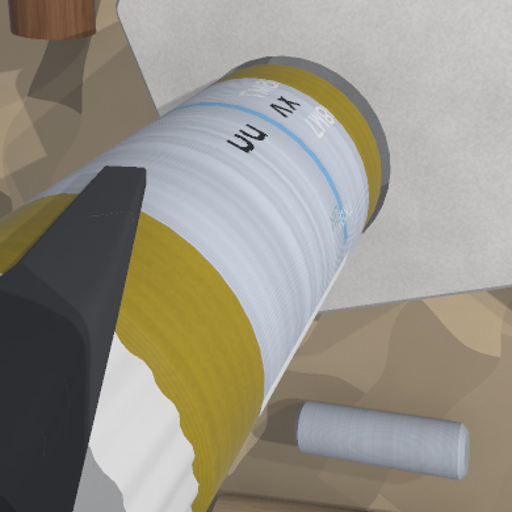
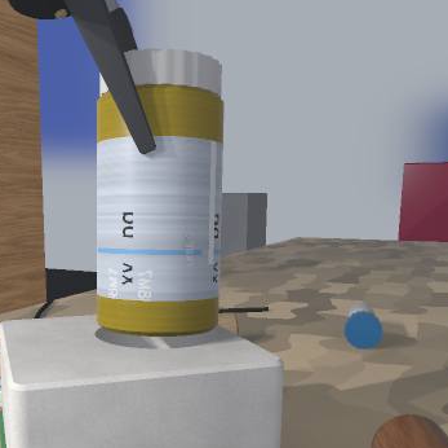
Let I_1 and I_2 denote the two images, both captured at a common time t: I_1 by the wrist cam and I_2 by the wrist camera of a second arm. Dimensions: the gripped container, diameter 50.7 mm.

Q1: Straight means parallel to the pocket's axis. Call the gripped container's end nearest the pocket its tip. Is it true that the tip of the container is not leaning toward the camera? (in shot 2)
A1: No
